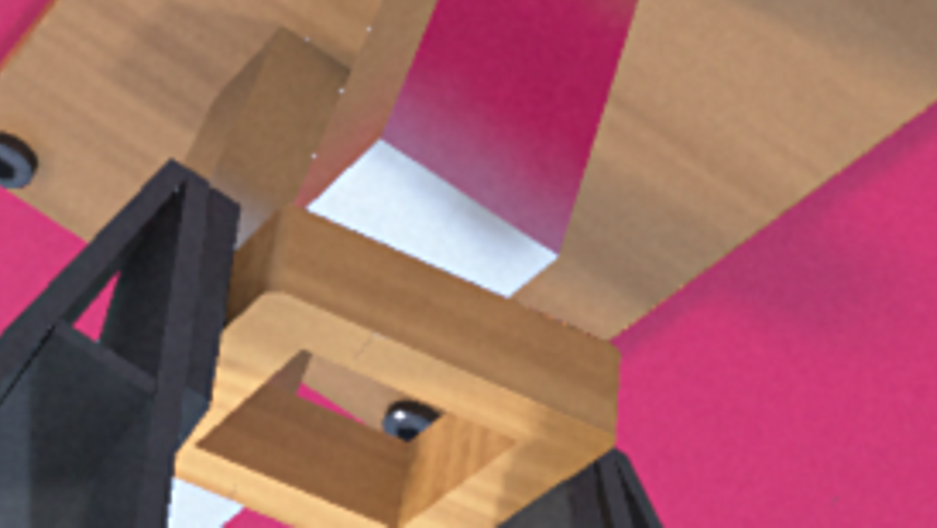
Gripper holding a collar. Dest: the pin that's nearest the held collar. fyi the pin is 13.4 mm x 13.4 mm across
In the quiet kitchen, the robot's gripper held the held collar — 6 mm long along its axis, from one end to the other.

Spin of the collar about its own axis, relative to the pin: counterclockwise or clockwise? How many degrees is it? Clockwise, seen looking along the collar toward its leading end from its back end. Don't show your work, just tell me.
0°
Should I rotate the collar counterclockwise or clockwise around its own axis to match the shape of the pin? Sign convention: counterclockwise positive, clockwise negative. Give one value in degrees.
0
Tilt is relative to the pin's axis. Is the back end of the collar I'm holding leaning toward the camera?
No.
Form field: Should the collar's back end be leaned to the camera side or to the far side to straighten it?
The back end should be leaned 3° to the camera side.
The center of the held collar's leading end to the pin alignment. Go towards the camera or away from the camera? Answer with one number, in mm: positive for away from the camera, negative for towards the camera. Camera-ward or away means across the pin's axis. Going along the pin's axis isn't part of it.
3.8
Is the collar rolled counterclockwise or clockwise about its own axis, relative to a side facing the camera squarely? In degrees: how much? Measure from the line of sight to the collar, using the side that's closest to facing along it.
clockwise, 25°
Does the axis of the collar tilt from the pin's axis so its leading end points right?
no
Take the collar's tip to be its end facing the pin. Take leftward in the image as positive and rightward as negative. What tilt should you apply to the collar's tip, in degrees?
-11°
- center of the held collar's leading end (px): x=365, y=354
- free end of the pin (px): x=415, y=244
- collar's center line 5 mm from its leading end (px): x=353, y=430
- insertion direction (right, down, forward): [0.34, -0.59, 0.74]
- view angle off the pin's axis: 52°
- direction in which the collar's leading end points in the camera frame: [0.17, -0.68, 0.71]
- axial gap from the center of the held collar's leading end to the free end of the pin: 11.8 mm
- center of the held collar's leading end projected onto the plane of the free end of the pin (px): x=420, y=206
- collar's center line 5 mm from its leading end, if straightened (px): x=339, y=422
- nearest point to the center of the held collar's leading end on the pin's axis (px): x=360, y=392
